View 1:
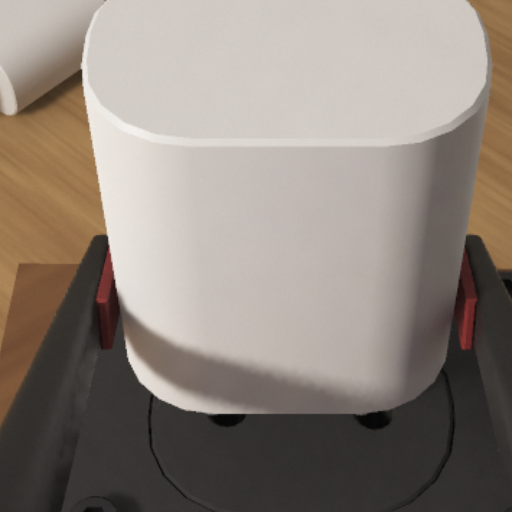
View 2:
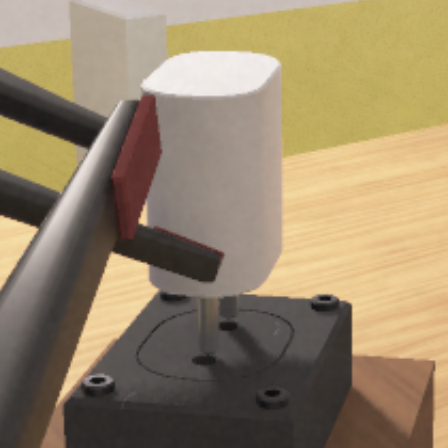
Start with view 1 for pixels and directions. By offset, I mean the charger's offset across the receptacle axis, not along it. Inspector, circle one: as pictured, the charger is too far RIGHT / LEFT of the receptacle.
Left

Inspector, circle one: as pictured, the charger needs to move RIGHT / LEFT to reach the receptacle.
Right

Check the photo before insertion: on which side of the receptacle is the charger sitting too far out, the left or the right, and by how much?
The left, 1.8 mm

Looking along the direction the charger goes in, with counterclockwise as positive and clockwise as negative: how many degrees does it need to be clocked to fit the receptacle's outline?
-1.8°

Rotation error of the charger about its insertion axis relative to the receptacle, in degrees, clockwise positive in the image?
-1.8

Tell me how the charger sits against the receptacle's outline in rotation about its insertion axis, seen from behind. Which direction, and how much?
Counterclockwise, 1.8 degrees
